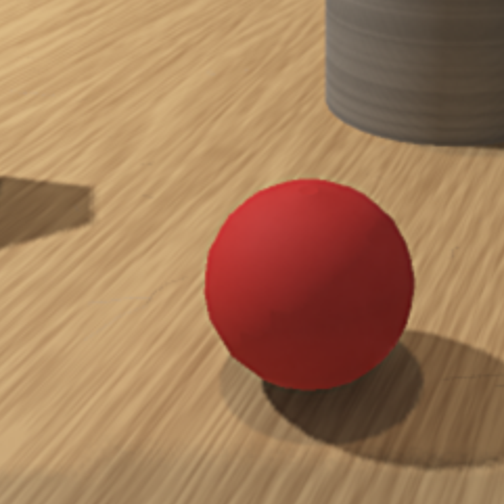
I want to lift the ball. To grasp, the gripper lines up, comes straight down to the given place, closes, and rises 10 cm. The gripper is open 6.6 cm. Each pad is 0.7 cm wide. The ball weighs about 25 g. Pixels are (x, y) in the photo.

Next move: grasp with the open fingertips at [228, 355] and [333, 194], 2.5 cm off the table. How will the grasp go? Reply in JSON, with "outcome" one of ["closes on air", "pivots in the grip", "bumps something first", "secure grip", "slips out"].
{"outcome": "secure grip"}
